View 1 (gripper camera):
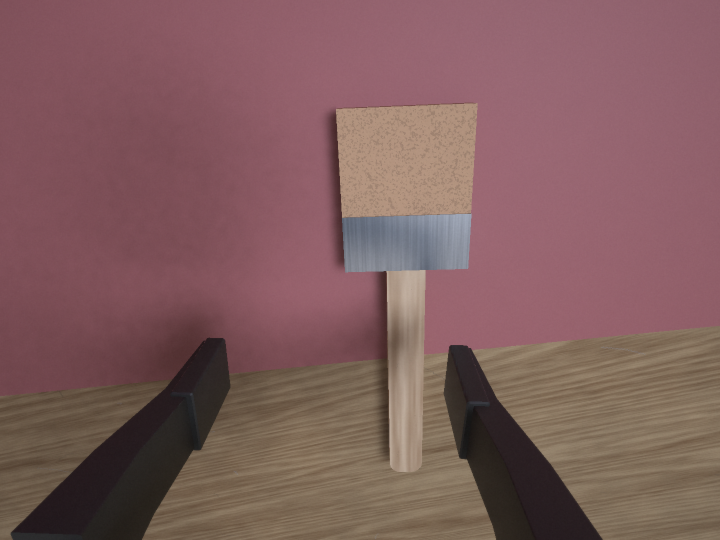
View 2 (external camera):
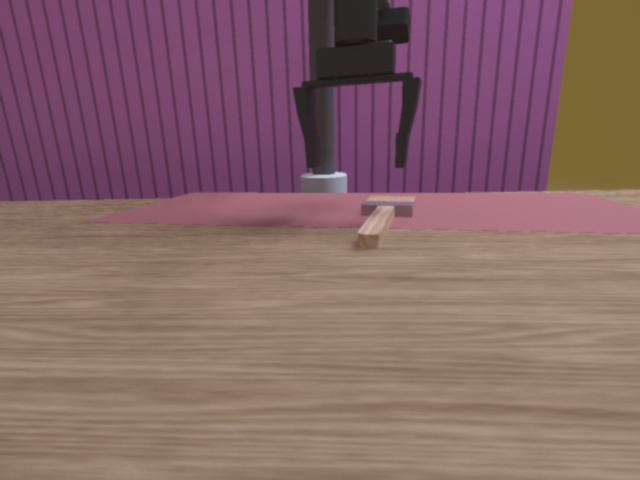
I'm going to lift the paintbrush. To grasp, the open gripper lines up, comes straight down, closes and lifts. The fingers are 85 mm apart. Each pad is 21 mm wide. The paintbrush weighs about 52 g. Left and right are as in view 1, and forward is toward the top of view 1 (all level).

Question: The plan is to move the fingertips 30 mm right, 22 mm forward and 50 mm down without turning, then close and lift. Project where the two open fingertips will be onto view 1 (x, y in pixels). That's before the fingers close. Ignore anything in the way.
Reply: (317, 264) and (496, 269)

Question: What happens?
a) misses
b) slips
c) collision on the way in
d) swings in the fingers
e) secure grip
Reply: e

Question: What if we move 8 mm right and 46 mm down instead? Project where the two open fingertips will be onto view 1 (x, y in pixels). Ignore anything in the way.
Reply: (272, 309) and (446, 314)

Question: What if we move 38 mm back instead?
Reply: (238, 438) and (439, 445)
